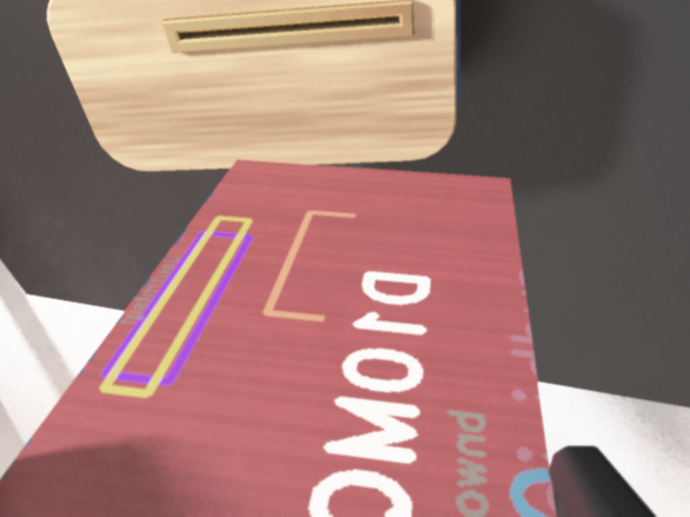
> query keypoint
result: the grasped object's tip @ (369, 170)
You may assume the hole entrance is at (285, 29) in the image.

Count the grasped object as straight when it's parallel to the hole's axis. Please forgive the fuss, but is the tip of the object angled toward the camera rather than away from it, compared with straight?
No
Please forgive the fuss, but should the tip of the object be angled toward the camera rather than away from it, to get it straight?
Yes
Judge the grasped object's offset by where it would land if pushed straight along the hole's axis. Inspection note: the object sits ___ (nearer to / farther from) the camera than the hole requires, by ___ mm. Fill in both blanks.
Farther from, 4.1 mm
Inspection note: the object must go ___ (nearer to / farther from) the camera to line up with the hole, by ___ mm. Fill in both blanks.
Nearer to, 4.1 mm
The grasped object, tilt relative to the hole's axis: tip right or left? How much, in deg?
right, 5.0 degrees
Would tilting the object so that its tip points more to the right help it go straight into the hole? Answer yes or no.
no
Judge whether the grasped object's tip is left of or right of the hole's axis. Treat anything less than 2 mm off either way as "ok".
right
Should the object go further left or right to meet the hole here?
left
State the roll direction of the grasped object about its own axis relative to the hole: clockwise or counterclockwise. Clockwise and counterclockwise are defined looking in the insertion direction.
clockwise
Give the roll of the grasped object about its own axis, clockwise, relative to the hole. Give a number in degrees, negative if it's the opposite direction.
5.5
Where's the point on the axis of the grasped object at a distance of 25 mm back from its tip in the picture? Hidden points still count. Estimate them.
(348, 239)
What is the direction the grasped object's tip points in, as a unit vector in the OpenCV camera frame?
[0.15, -0.54, 0.83]
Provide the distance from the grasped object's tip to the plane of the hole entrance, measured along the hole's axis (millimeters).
41.2 mm
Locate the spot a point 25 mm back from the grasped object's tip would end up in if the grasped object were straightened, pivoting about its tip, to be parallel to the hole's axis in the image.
(357, 253)
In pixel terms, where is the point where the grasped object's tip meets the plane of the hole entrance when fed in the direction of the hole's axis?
(382, 80)
